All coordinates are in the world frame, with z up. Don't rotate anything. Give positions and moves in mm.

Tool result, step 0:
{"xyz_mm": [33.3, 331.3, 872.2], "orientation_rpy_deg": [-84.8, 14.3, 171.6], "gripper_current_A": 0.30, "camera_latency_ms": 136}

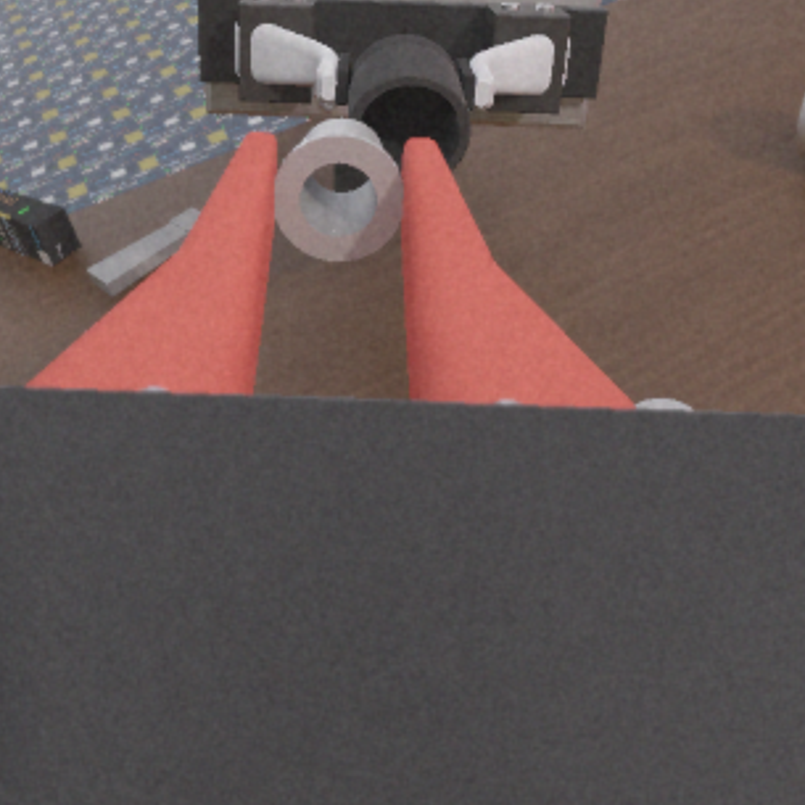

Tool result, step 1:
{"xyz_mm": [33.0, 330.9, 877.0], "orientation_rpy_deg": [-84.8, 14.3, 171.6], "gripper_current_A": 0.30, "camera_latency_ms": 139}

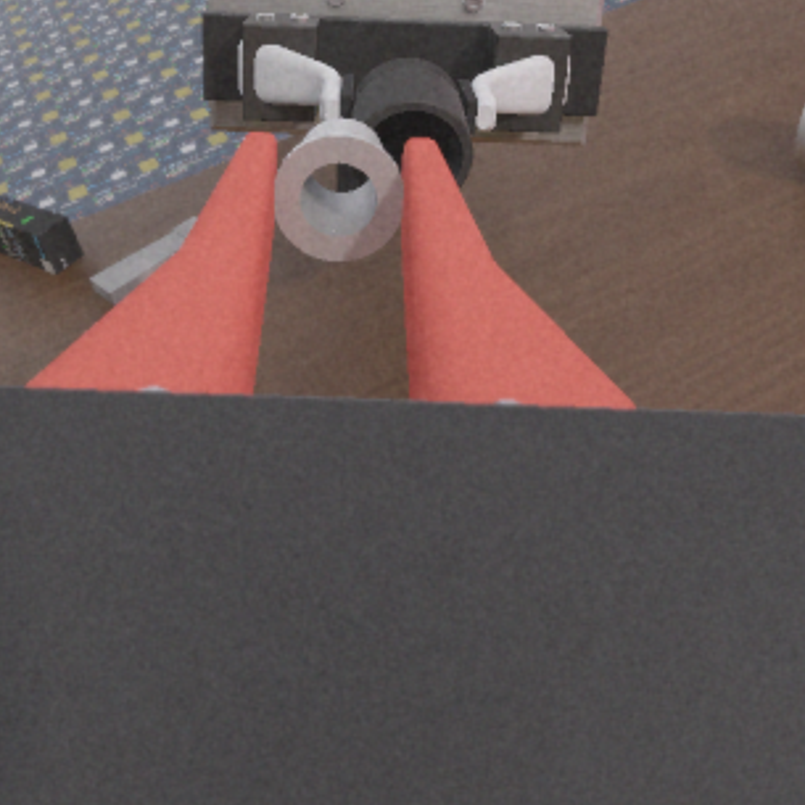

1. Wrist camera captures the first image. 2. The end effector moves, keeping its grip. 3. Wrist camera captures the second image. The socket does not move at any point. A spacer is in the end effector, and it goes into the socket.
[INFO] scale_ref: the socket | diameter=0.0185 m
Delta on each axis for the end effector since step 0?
[-0.3, -0.4, 4.8]
